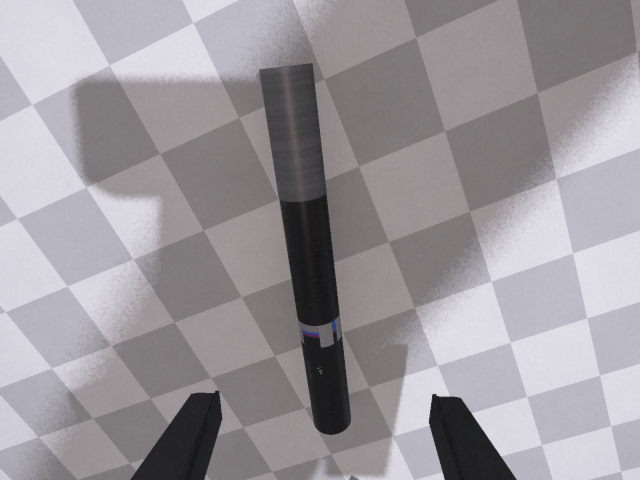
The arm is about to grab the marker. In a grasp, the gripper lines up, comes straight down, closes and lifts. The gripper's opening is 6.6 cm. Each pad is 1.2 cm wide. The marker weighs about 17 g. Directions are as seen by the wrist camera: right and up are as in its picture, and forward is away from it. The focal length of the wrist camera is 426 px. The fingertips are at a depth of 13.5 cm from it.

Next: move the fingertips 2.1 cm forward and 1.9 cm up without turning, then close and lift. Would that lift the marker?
No

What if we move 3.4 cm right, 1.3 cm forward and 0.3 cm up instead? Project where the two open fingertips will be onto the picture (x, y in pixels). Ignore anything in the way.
[326, 380] and [518, 383]

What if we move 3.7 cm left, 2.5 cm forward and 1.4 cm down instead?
[137, 416] and [313, 418]
